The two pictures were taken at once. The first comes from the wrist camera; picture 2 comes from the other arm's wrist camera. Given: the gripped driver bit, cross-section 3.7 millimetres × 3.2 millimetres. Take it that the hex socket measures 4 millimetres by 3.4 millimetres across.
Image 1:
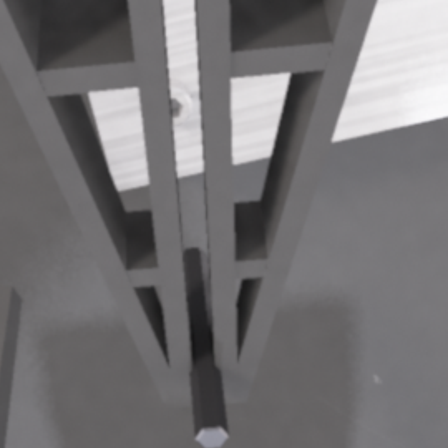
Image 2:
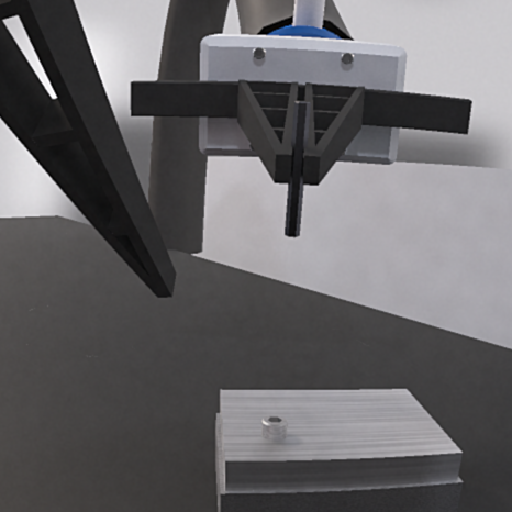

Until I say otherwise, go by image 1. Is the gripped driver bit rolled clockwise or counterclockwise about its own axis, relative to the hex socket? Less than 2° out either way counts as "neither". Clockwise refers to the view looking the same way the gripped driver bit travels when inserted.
clockwise
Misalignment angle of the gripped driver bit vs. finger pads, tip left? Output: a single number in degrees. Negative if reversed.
1
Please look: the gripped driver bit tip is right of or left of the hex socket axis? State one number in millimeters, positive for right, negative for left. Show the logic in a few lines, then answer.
Tip at (193, 256), hex socket at (171, 108)
Gap along the axis ≈ 48.0 mm
Pushed straight in, it lands at (182, 115)
Its miss has a component of 10.8 px right
Scale that way ≈ 6.03 px/mm
Offset = 10.8 / 6.03 = 1.8 mm
Answer: 1.8
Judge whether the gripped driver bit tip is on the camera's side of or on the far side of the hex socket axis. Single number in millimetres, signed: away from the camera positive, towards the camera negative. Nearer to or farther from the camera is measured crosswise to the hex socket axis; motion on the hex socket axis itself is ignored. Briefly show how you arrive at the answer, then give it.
Image 1: tip at (193, 256), hex socket at (171, 108)
Image 2: tip at (292, 235), hex socket at (274, 419)
Let g be the gap along the axis, d the offset away from image 1's camera, and s the offset to the right in image 1
s ≈ 1.8 mm
In image 1 it looks 18.5 mm out along the axis: 0.36 g + 0.93 d - 0.01 s = 18.5
In image 2 it looks 43.1 mm out along the axis: 0.91 g - 0.41 d - 0.01 s = 43.1
Solving: g = 48.0 mm, d = 1.3 mm
Answer: 1.3
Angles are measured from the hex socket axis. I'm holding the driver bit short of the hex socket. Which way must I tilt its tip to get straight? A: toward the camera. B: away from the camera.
B
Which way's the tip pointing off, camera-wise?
Toward the camera.
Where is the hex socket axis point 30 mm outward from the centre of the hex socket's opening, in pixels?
(175, 187)
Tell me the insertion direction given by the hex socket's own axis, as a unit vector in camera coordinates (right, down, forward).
[0.02, -0.61, 0.79]
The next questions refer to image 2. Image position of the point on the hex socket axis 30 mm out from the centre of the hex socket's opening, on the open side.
(280, 307)
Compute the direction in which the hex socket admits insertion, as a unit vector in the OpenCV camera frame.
[-0.06, 0.98, 0.20]
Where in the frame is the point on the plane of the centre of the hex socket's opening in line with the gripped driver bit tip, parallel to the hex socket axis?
(281, 422)
